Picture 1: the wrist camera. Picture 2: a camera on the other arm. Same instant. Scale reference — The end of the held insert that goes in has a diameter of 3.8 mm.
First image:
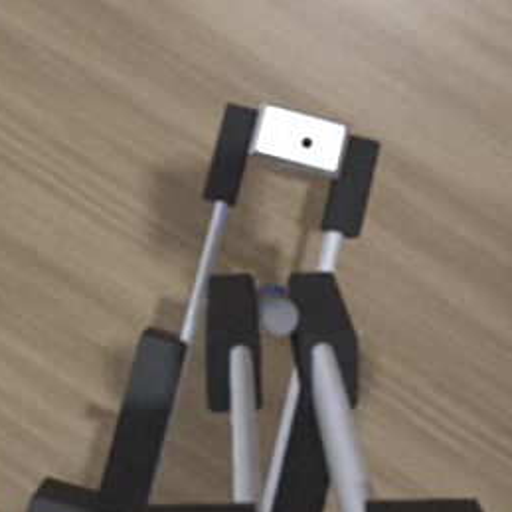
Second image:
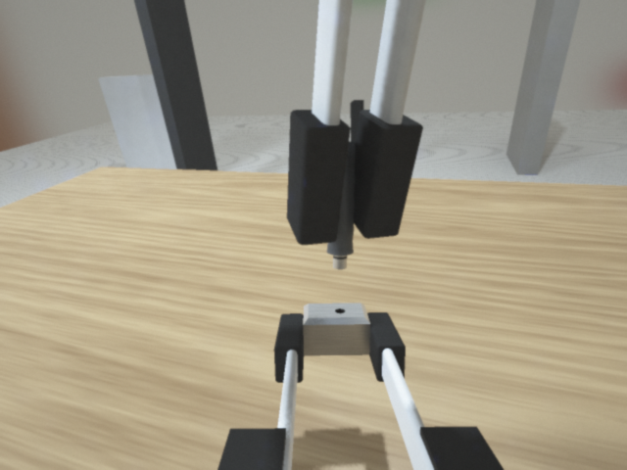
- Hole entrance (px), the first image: (306, 142)
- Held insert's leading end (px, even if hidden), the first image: (266, 297)
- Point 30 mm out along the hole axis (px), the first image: (320, 134)
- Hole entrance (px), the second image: (340, 311)
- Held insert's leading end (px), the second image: (339, 267)
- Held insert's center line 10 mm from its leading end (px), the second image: (340, 232)
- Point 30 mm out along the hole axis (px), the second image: (340, 241)
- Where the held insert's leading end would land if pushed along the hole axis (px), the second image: (339, 375)
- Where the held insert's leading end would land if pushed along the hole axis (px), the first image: (259, 279)
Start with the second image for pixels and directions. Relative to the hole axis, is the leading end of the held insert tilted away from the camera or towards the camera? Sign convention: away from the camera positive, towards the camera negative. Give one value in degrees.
-2
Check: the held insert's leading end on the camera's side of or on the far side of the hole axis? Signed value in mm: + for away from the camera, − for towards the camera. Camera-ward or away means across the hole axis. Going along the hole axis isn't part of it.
-41
